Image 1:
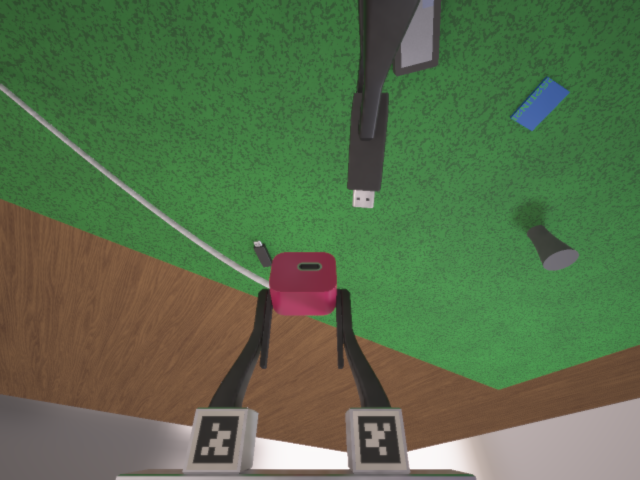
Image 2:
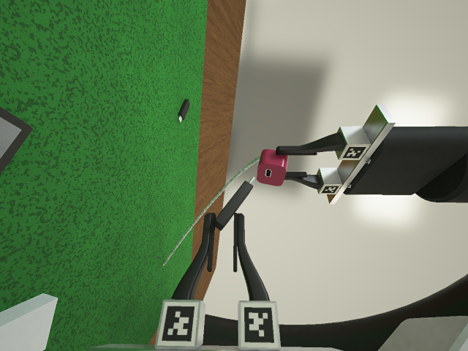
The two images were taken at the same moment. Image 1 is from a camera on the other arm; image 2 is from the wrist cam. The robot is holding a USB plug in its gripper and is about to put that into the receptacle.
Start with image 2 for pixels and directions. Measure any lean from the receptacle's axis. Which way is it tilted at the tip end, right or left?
right

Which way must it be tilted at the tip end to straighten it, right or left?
left

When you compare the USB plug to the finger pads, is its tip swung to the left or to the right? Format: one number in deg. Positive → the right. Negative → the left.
+33

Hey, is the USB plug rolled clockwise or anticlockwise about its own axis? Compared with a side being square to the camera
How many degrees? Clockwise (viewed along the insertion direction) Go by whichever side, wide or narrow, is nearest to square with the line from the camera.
Hard to tell from this view: probably between 1° clockwise and 37° anticlockwise. I'd look again from closer, or from another side.

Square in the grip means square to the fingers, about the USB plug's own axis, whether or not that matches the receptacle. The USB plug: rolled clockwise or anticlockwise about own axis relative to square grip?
Clockwise

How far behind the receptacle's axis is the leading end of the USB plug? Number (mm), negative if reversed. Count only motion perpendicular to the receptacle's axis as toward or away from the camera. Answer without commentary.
-20.8

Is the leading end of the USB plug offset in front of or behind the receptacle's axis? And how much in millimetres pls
In front, 20.8 mm

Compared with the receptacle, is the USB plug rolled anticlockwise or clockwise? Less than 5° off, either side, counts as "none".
Clockwise

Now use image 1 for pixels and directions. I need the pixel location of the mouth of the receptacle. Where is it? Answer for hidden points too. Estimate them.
[309, 266]

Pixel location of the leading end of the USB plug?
[362, 206]

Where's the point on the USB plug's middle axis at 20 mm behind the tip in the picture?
[366, 153]

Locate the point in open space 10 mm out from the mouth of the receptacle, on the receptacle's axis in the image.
[309, 249]

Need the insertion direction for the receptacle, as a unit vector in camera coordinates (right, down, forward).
[0.00, 0.75, 0.66]

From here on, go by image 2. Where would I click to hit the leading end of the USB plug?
[252, 179]

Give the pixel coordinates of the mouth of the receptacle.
[268, 173]

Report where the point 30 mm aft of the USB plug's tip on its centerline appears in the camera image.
[227, 213]

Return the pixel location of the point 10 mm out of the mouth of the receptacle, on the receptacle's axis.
[266, 182]

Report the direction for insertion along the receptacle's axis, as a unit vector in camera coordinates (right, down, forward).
[0.26, -0.78, 0.57]

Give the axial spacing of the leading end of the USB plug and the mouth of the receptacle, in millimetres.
24.9 mm

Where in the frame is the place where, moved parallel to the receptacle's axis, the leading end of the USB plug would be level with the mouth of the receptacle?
[259, 153]

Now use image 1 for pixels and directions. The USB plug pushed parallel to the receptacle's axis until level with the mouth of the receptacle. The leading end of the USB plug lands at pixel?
[357, 252]

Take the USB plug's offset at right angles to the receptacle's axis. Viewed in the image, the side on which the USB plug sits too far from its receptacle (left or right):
Right

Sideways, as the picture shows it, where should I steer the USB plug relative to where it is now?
Further left
